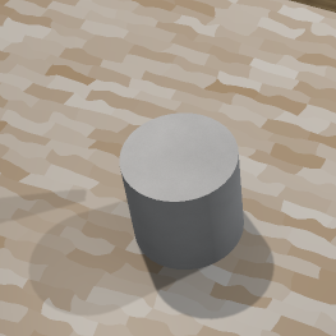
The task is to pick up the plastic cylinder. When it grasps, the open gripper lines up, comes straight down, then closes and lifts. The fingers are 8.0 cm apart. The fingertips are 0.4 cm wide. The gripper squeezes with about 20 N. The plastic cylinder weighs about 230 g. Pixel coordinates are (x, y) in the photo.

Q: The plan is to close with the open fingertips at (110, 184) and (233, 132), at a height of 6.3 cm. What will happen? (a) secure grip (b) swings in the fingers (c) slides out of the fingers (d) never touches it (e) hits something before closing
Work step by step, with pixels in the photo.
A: Way in: clear.
The fingers overlap it by 0.3 cm from their tips.
Width at the pads: 6.9 cm
Once gripped, the pads press on it head-on.
Weight: about 230 g
Center of mass: (184, 191), 0.3 cm horizontally from the middle of where it's gripped
The pads can hold that.
Answer: a
